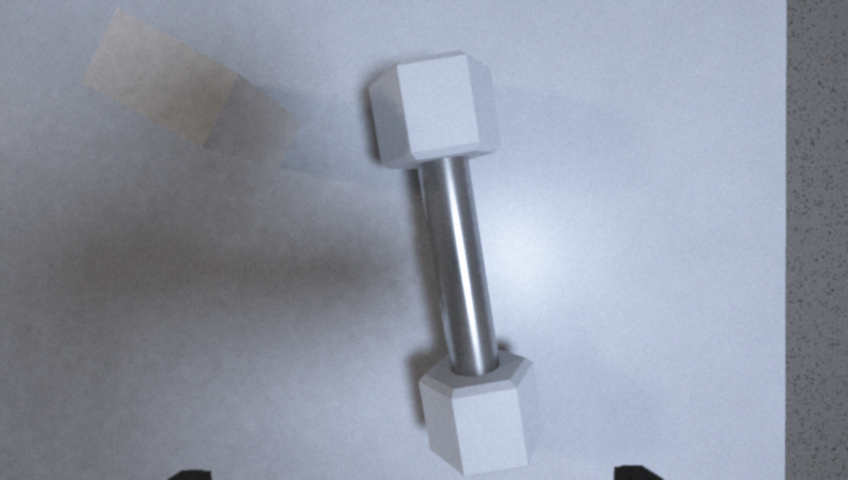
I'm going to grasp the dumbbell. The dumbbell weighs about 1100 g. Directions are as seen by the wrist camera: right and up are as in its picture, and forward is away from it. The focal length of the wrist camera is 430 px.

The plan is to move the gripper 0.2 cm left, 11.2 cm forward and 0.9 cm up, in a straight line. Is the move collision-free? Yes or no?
Yes

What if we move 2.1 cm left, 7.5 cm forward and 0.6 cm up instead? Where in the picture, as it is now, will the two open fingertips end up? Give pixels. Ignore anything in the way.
(251, 358) and (476, 357)

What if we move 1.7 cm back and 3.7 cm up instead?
(166, 323) and (653, 322)
